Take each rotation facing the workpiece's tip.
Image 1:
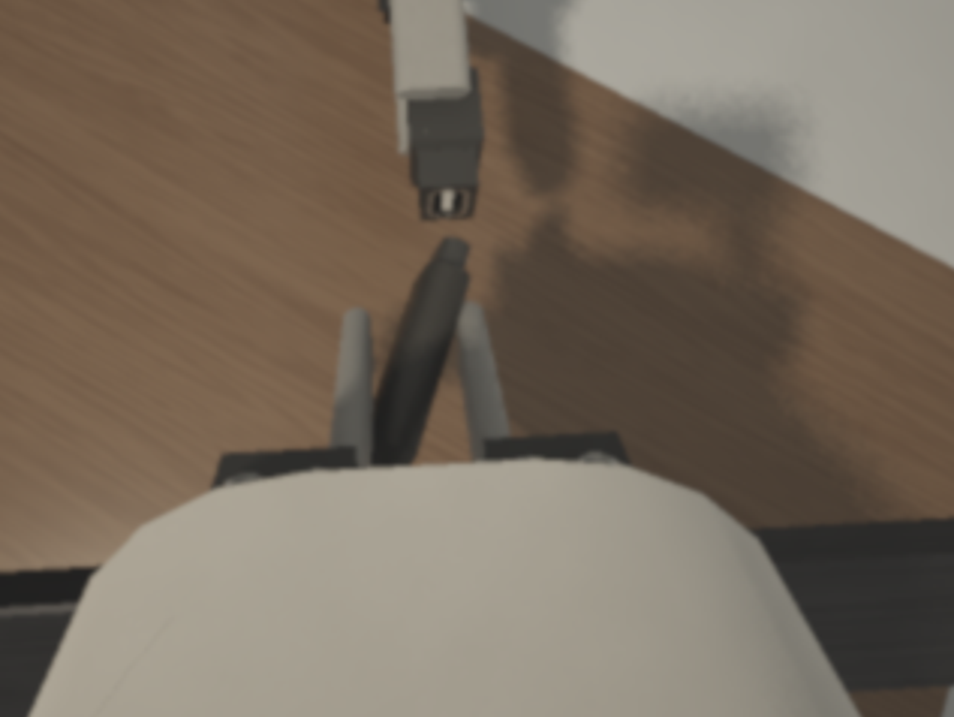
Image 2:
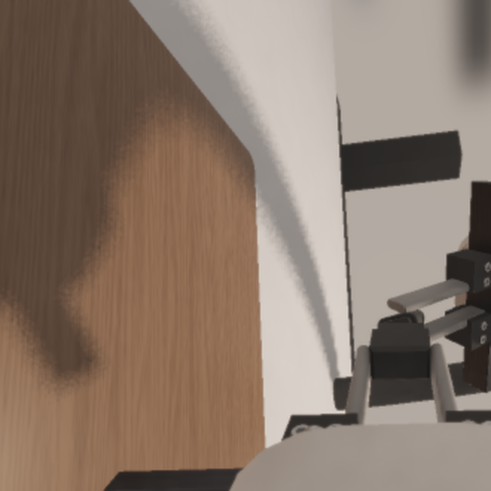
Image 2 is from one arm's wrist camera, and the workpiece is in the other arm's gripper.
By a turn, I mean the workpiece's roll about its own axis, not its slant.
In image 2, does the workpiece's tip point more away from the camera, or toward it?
Toward

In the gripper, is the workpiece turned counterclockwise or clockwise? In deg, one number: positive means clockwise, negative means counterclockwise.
-14.3

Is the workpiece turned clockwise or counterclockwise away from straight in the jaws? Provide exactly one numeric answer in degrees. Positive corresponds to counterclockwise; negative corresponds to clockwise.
14.3
